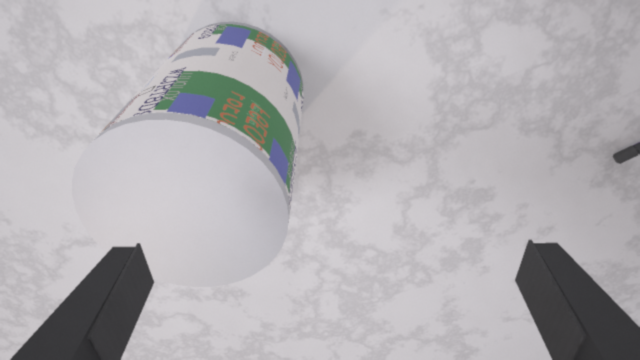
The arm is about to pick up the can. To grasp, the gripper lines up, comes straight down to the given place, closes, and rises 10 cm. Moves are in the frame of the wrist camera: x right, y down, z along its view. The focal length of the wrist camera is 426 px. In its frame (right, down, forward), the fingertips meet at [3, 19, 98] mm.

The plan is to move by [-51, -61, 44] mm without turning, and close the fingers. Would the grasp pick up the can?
No.

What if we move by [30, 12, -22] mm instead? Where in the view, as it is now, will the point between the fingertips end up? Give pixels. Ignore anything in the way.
[502, 350]

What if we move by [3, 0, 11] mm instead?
[344, 253]

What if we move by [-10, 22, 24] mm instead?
[295, 323]

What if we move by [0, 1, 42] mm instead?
[328, 239]

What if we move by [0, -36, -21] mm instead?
[335, 83]

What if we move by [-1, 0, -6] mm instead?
[325, 266]
